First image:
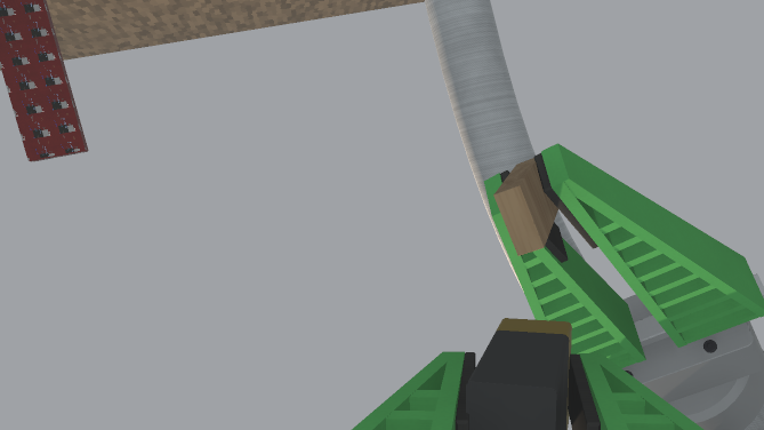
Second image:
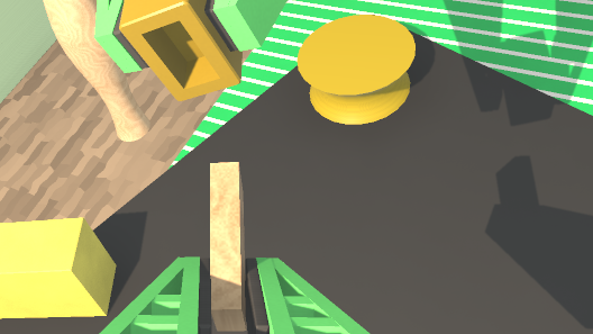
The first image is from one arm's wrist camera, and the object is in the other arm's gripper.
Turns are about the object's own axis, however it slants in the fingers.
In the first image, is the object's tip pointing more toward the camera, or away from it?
toward

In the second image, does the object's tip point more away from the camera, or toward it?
away

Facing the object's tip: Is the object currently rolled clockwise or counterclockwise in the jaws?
clockwise
